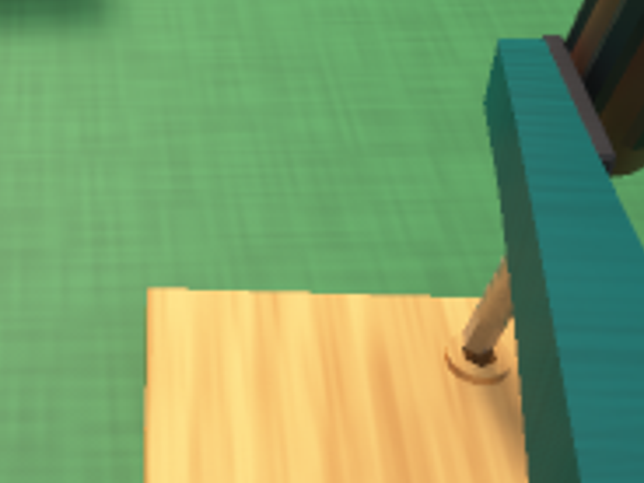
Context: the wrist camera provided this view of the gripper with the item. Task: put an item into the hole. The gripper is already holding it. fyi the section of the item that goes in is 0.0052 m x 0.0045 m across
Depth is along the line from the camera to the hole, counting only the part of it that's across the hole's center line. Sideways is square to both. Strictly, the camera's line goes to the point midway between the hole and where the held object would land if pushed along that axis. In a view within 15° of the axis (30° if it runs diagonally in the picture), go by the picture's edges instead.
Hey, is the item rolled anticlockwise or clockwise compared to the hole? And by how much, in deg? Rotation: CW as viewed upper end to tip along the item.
Can't tell exactly from this view: somewhere between 7 degrees clockwise and 28 degrees anticlockwise. A closer look or another angle would help.
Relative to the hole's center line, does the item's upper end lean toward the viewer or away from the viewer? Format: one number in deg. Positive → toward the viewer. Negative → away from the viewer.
+19
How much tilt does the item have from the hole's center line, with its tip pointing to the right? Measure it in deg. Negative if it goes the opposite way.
-6
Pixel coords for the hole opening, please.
x=479, y=353
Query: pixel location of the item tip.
x=477, y=340
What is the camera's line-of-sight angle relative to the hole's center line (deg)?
45 degrees
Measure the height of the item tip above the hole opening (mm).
2.4 mm
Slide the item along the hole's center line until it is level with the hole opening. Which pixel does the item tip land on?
x=474, y=351
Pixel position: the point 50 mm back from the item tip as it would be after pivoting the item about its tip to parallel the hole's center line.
x=547, y=79
